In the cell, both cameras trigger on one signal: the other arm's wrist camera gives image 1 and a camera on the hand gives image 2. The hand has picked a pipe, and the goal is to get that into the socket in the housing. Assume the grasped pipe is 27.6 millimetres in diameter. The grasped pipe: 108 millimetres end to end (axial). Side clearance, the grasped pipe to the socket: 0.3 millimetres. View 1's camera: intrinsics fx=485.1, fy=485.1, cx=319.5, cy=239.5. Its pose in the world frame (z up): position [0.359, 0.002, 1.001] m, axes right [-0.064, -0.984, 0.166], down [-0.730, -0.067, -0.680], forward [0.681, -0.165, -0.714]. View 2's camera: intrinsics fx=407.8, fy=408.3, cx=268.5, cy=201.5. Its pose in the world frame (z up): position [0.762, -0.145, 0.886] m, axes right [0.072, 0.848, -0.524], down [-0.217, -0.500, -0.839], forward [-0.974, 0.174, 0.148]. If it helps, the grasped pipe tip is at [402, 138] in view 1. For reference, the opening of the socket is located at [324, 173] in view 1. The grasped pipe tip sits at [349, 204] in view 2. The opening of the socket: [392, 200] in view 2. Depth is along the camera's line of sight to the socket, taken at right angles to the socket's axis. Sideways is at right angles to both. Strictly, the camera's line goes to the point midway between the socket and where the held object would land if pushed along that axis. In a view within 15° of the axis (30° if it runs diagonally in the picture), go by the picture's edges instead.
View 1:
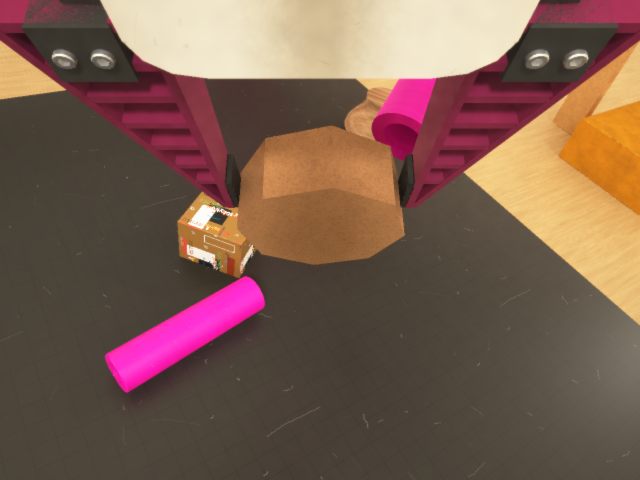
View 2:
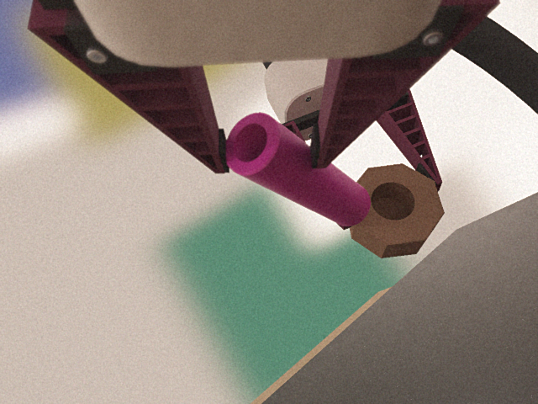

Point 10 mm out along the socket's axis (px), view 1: [323, 152]
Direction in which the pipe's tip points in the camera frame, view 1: [-0.48, 0.80, -0.36]
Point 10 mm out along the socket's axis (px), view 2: [395, 193]
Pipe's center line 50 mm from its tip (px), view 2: [312, 182]
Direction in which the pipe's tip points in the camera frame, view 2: [0.54, 0.24, 0.81]
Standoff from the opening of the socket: 14.0 mm
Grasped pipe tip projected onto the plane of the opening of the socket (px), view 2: [347, 214]
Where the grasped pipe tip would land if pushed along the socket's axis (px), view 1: [405, 168]

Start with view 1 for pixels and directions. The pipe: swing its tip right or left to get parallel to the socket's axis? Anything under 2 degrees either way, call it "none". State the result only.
Right

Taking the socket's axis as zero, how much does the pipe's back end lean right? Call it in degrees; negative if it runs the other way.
+29

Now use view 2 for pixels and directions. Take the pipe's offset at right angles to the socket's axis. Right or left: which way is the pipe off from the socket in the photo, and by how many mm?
Left, 25.5 mm

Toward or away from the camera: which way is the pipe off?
Toward the camera
